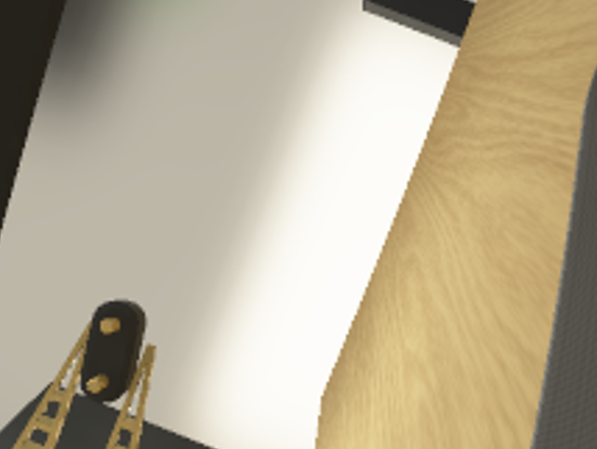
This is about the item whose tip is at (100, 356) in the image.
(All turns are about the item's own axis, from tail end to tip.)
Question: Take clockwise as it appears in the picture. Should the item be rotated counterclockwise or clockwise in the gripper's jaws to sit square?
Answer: Clockwise

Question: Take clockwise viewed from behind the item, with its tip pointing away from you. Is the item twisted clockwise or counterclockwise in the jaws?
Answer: Clockwise

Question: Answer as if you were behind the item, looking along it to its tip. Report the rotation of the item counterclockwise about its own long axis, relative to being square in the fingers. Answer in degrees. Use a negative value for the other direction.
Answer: -9
